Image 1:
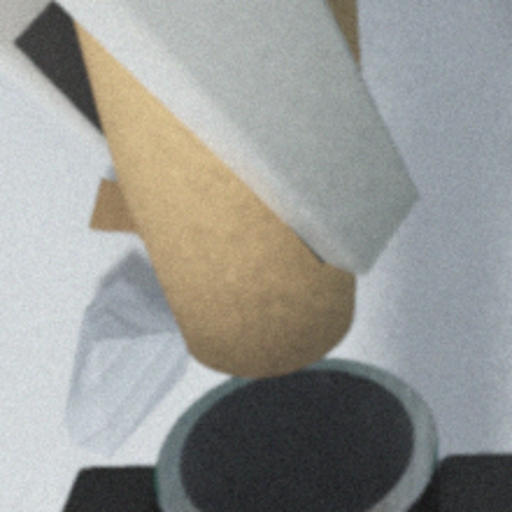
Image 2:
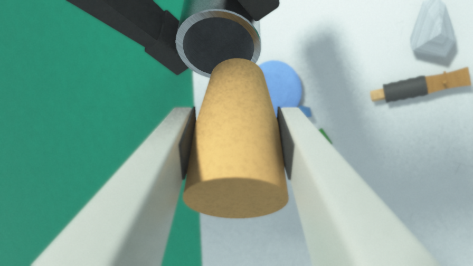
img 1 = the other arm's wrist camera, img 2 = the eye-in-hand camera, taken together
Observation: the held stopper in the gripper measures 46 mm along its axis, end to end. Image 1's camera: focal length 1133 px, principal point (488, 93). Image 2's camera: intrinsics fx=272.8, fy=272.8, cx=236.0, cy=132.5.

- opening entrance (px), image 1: (298, 444)
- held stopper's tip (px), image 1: (270, 319)
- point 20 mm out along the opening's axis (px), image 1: (281, 300)
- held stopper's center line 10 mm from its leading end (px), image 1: (258, 248)
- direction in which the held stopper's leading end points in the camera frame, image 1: [0.04, 0.88, 0.47]
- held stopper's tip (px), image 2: (237, 80)
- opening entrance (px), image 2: (218, 49)
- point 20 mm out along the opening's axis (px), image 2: (215, 89)
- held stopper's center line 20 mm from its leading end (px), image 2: (236, 123)
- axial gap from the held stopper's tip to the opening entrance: 11.8 mm
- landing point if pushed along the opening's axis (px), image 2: (237, 57)
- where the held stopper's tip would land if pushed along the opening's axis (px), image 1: (280, 400)

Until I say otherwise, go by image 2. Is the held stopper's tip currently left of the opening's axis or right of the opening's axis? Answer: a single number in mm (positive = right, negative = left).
7.4

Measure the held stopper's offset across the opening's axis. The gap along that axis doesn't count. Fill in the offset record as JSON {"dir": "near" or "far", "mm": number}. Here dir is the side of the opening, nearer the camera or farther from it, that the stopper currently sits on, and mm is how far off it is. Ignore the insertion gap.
{"dir": "far", "mm": 3.6}

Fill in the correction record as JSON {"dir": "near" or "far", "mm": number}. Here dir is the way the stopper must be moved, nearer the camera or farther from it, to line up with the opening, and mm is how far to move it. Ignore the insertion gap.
{"dir": "near", "mm": 3.6}

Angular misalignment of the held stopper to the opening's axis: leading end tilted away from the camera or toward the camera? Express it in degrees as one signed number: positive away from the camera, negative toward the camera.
2

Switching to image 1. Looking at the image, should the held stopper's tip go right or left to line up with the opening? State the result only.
right
